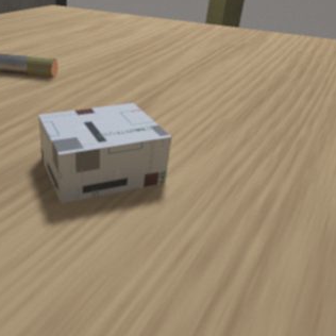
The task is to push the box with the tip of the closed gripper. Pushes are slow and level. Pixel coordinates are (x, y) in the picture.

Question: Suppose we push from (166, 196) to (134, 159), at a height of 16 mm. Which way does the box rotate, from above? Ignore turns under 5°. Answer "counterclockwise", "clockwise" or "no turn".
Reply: counterclockwise
